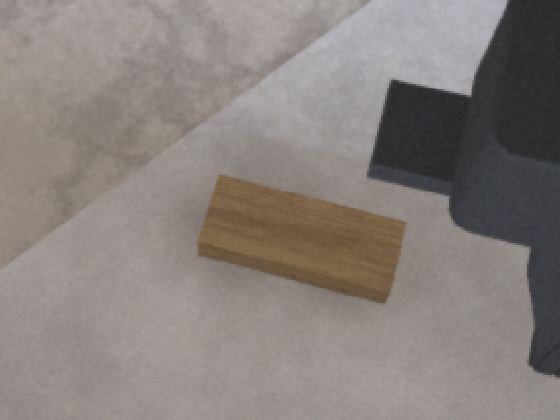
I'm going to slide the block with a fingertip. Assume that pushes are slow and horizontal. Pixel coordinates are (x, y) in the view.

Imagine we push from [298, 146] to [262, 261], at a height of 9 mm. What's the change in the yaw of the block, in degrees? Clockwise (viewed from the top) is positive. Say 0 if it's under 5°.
-47
